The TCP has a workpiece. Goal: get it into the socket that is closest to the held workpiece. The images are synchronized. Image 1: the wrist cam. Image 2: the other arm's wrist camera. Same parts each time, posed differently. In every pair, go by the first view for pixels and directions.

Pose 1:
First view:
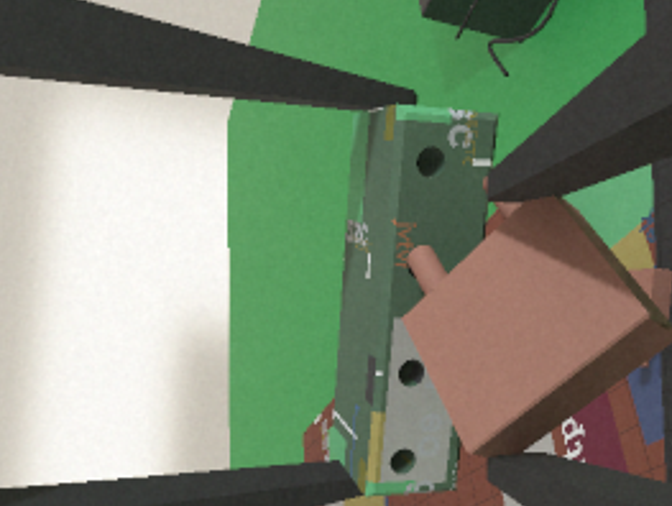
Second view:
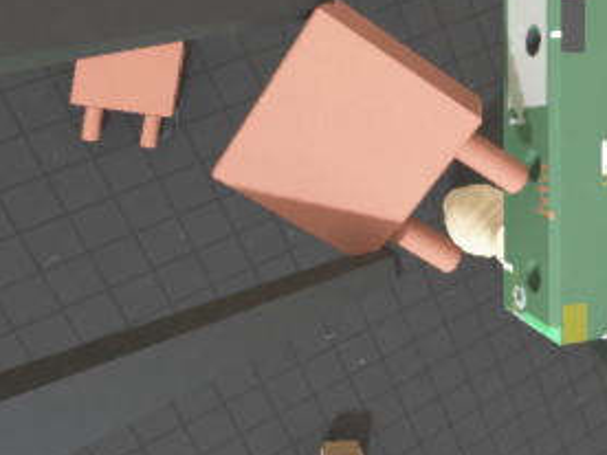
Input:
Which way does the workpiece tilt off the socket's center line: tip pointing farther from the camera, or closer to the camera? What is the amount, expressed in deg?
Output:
10 degrees closer
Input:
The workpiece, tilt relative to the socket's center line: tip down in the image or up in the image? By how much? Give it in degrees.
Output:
32 degrees up
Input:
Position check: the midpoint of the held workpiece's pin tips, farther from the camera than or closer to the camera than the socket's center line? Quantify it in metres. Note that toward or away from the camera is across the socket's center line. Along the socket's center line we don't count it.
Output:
0.003 m farther
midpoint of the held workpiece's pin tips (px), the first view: (455, 217)
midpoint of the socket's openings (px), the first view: (426, 214)
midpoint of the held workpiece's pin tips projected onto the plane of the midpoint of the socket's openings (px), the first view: (438, 214)

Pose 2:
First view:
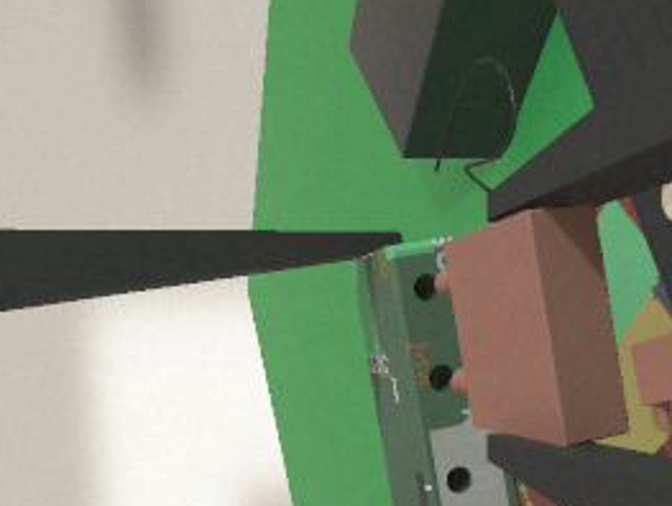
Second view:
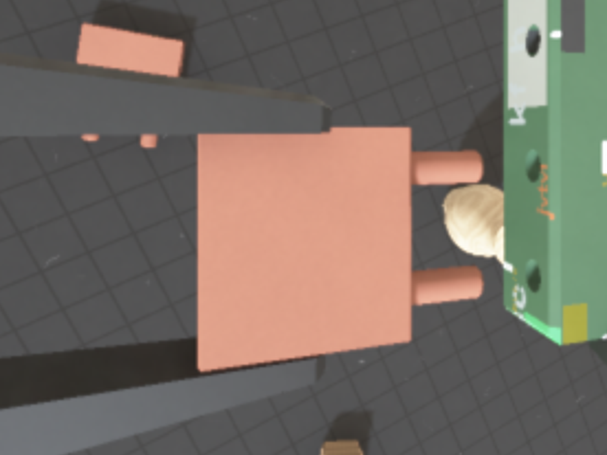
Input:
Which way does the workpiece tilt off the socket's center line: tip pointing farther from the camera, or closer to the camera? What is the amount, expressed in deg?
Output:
0 degrees
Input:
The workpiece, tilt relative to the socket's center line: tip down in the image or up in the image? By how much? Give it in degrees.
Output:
0 degrees
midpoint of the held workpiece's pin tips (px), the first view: (454, 332)
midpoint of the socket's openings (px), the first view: (434, 333)
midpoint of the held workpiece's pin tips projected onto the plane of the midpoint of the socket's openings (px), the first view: (434, 333)

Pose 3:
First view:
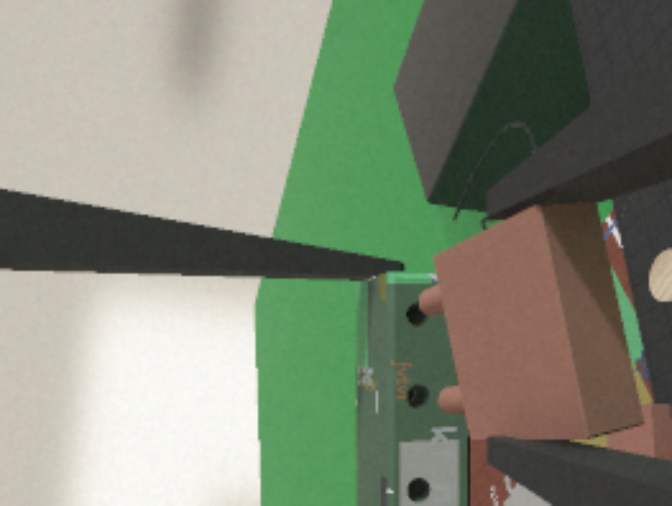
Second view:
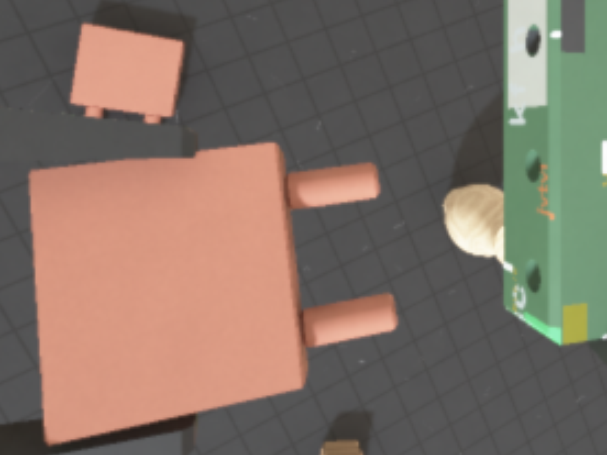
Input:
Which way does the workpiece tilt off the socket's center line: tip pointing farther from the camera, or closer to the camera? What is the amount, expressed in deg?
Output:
7 degrees closer
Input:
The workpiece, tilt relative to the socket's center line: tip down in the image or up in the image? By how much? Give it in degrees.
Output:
7 degrees down
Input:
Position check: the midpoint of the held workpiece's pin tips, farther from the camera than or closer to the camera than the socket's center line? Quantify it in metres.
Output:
0.006 m closer
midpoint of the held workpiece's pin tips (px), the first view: (438, 351)
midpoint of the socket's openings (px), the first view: (418, 355)
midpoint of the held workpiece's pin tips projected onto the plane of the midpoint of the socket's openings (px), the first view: (392, 352)

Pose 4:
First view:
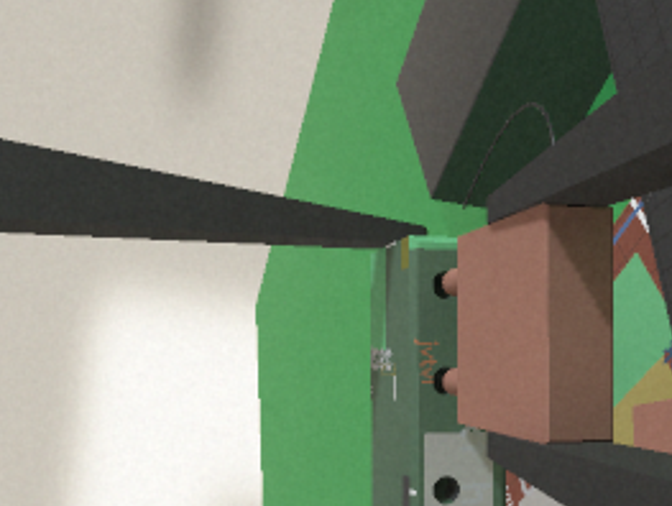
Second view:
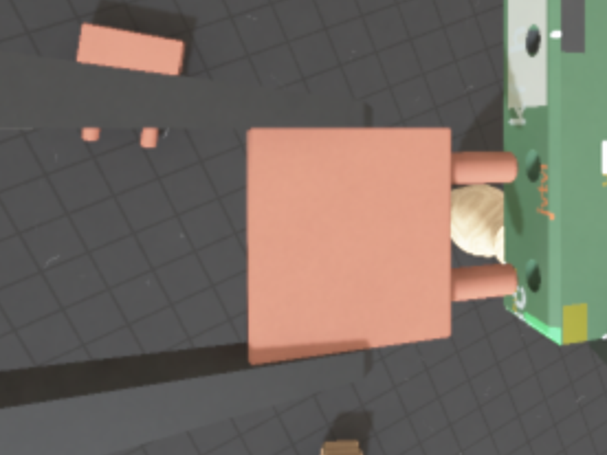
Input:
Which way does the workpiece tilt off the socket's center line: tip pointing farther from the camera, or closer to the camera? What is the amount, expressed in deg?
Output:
0 degrees
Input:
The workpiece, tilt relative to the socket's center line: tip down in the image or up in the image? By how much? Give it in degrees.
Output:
0 degrees
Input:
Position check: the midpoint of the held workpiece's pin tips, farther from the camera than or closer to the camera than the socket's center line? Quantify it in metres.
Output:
0.000 m
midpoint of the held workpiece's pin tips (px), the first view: (453, 332)
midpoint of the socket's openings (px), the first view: (446, 333)
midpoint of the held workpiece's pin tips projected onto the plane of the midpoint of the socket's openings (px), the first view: (446, 333)

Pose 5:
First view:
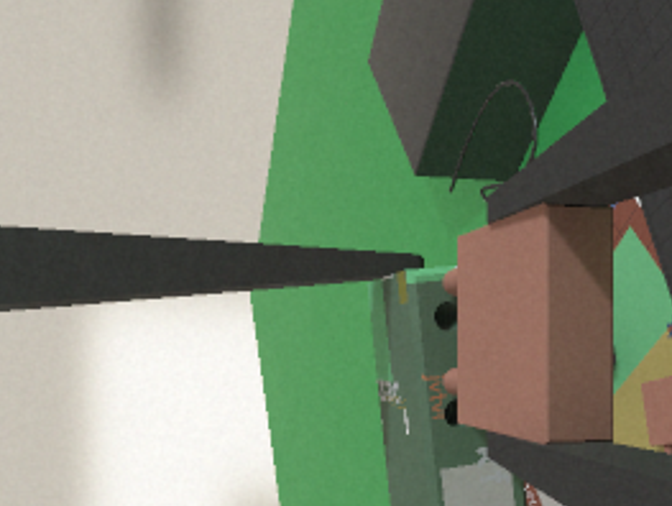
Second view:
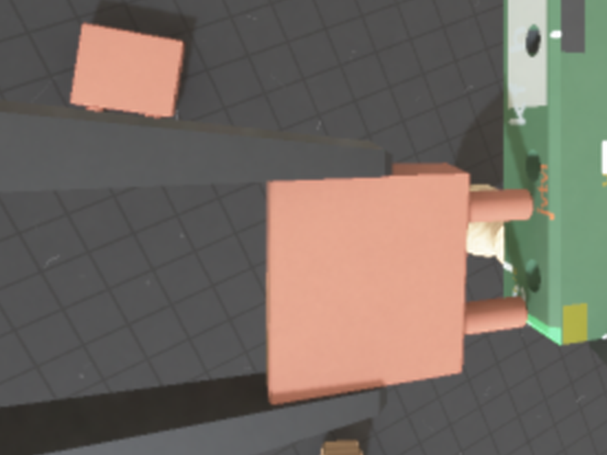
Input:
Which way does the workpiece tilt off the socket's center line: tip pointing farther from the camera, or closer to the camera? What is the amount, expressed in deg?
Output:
0 degrees
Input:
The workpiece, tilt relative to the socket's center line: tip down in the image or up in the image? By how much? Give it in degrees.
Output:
0 degrees
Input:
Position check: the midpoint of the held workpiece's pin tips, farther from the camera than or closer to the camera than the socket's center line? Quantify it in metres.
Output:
0.000 m
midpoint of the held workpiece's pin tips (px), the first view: (454, 332)
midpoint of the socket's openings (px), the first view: (452, 365)
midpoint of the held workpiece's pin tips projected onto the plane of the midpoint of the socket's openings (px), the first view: (452, 332)
